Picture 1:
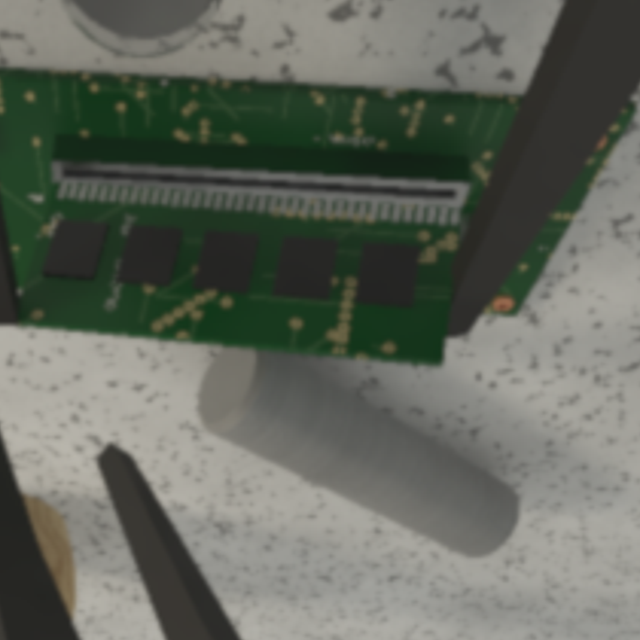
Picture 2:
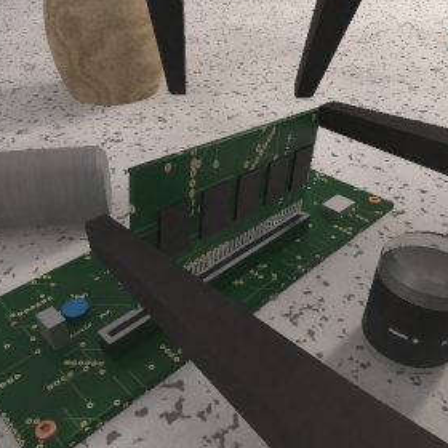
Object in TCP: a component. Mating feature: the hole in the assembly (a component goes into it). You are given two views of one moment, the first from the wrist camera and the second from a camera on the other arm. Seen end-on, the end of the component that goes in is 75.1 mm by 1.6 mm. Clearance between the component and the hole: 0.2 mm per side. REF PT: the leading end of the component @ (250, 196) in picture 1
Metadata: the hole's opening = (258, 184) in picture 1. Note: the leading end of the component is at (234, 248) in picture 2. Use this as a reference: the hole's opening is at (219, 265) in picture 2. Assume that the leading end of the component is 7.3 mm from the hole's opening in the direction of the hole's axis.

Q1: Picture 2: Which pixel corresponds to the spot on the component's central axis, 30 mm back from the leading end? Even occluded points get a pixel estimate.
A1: (246, 141)
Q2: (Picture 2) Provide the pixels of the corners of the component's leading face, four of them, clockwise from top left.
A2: (136, 304), (296, 208), (300, 209), (141, 307)
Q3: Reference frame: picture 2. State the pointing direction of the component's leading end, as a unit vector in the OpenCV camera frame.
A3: [-0.07, 0.86, 0.51]
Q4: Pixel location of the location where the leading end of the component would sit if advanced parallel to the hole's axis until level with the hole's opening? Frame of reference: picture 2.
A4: (233, 268)
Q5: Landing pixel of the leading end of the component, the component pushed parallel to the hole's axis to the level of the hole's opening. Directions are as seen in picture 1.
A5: (251, 166)
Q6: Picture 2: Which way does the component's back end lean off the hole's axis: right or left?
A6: right
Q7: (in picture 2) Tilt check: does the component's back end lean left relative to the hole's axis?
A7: no
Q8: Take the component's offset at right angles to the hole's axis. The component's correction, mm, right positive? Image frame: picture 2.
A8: -4 mm
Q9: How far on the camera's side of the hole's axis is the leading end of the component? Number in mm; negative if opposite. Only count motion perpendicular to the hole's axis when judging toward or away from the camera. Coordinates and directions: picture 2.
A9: 1
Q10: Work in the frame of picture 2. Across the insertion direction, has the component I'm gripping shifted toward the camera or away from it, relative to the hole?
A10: It has shifted toward the camera.
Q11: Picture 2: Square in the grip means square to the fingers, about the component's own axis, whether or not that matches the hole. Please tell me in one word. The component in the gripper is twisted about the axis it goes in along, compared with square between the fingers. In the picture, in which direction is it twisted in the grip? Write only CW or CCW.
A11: CCW
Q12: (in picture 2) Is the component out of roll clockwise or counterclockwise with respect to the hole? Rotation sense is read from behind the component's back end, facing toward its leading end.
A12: counterclockwise
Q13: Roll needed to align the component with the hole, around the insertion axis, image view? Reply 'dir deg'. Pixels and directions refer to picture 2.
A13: cw 7
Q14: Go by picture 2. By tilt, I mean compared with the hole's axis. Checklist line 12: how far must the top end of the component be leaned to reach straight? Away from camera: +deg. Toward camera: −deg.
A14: -8°
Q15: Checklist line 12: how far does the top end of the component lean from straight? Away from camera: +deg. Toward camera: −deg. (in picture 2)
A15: 8°
